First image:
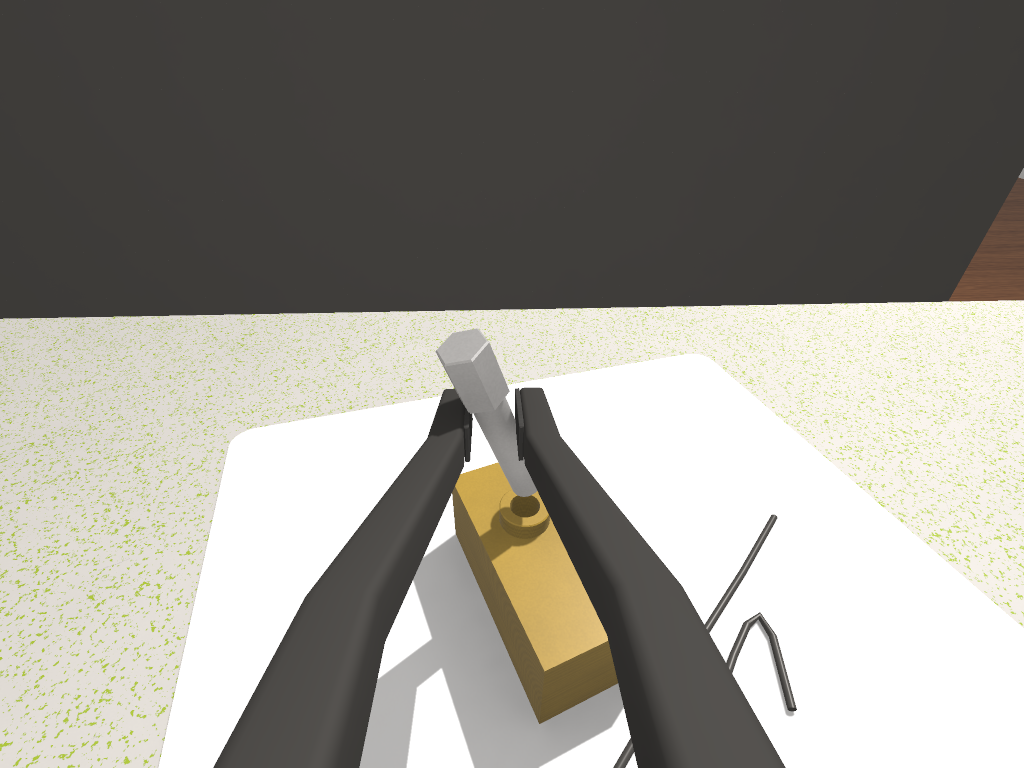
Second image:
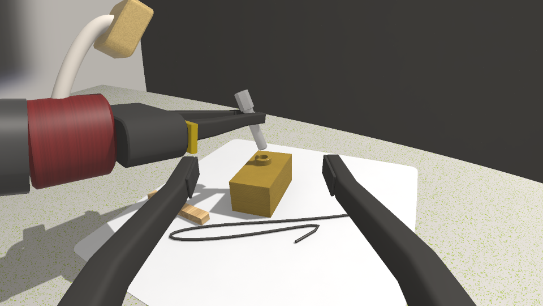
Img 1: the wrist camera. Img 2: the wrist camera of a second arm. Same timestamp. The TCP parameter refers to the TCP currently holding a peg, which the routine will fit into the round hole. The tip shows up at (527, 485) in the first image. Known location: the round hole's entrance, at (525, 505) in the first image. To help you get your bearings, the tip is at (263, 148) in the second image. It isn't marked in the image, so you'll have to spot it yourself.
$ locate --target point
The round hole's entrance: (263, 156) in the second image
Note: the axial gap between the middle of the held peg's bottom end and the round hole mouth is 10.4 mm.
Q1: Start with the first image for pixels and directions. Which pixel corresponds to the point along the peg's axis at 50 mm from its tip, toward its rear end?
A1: (484, 394)
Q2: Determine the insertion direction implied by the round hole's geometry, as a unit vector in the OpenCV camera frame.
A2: [-0.01, 0.81, 0.58]
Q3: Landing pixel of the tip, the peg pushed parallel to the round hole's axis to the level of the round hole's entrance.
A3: (526, 504)
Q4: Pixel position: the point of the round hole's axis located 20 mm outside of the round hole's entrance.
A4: (526, 467)
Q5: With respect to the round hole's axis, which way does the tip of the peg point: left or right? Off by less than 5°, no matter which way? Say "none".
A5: right
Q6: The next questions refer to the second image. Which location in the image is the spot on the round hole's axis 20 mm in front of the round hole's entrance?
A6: (262, 140)
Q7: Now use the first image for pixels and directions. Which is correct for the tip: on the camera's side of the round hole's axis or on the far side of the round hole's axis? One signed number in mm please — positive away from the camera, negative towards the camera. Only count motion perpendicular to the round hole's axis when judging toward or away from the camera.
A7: 0
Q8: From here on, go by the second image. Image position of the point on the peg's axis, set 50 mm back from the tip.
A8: (247, 108)
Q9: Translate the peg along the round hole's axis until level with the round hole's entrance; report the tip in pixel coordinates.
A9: (263, 156)
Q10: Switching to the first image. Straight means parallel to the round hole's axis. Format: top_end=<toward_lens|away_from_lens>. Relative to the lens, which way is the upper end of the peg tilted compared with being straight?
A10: top_end=toward_lens
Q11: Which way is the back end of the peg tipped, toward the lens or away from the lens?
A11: Toward the lens
